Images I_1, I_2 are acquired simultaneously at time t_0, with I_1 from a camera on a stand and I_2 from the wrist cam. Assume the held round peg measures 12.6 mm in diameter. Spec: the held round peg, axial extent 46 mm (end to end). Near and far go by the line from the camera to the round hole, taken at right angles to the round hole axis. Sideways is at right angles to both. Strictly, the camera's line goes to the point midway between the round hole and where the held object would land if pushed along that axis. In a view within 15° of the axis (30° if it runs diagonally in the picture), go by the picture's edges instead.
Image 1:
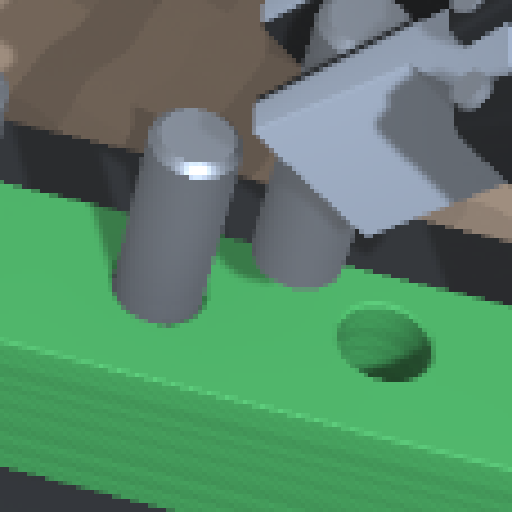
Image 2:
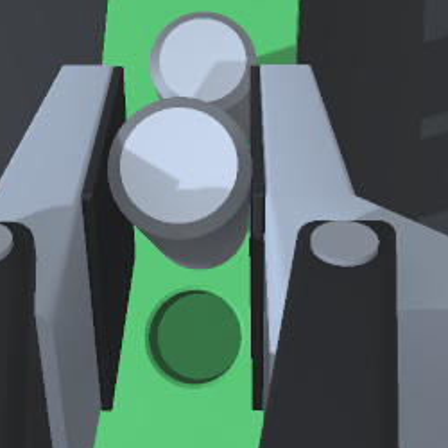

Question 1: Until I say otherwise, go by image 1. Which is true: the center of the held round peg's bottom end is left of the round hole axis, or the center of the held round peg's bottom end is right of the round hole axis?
left
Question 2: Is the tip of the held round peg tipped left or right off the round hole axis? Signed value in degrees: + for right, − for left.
0.0
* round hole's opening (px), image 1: (385, 341)
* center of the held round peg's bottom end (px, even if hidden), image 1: (295, 260)
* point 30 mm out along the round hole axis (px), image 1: (436, 196)
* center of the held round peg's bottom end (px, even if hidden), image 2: (200, 222)
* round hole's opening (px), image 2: (195, 336)
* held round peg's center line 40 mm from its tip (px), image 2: (182, 175)
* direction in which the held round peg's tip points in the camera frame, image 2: [-0.01, 0.20, 0.98]
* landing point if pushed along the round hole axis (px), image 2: (203, 230)
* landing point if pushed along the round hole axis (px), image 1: (278, 314)
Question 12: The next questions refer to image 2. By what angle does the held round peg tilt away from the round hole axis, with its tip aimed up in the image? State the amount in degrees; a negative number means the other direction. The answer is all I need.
0.0
